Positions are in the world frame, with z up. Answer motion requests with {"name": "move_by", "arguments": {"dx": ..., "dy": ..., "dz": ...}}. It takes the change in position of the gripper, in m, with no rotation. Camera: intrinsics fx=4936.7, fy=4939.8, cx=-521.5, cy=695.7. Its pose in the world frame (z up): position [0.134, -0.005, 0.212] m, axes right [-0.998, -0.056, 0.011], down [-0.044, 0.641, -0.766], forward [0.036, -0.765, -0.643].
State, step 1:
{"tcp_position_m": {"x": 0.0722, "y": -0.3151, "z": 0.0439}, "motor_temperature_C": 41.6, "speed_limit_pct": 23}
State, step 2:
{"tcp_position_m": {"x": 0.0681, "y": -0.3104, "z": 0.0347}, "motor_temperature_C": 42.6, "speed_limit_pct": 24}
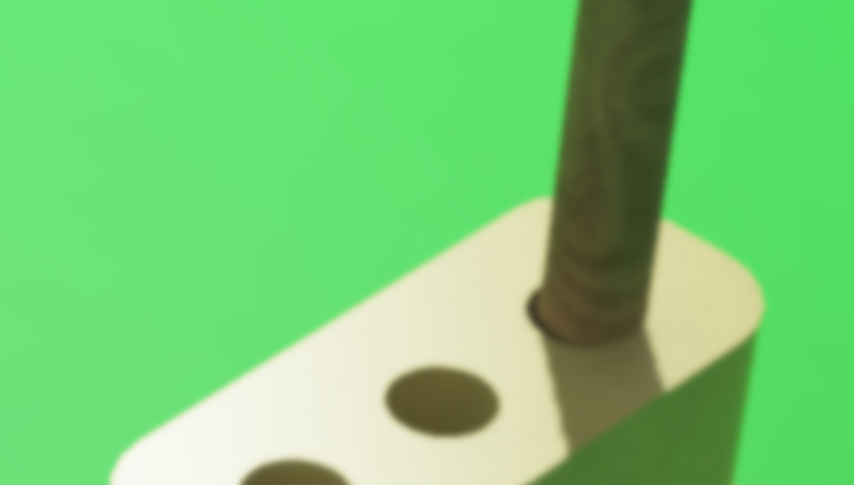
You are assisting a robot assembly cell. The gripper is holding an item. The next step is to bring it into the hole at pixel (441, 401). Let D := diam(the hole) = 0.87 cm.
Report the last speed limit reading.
24%
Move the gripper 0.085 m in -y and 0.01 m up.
{"name": "move_by", "arguments": {"dx": 0.0000, "dy": -0.0850, "dz": 0.0100}}
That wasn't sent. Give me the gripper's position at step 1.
{"x": 0.0722, "y": -0.3151, "z": 0.0439}
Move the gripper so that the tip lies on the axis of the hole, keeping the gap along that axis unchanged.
{"name": "move_by", "arguments": {"dx": 0.0119, "dy": 0.0092, "dz": -0.0011}}
